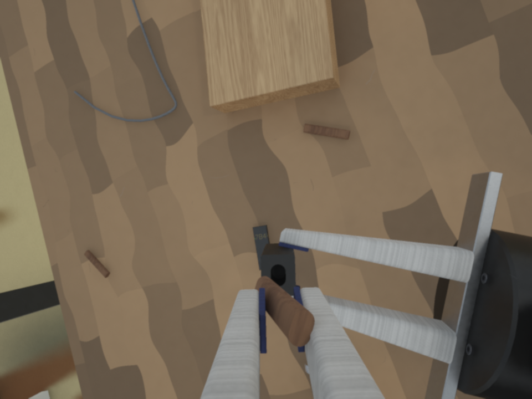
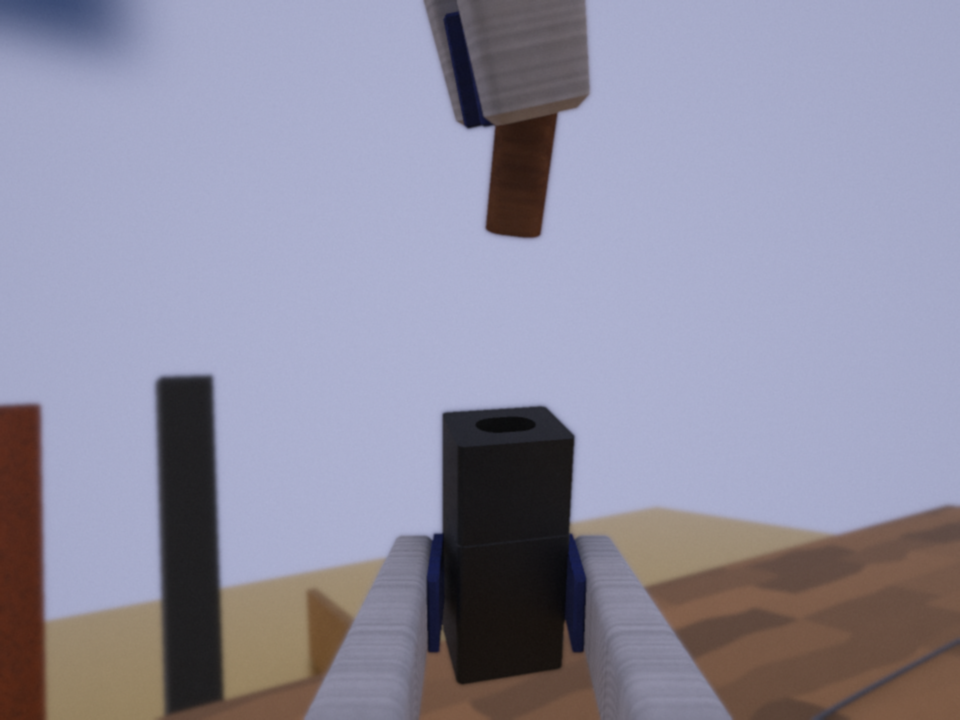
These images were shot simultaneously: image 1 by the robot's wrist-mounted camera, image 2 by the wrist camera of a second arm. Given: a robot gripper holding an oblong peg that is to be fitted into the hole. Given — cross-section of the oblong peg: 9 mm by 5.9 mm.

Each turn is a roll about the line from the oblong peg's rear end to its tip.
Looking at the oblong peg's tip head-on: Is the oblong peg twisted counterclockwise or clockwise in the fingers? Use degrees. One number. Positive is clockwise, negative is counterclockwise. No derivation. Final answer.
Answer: -19

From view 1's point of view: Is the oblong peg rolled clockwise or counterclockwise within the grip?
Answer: Clockwise

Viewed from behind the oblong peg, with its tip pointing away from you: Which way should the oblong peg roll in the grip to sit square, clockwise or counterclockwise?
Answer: Counterclockwise
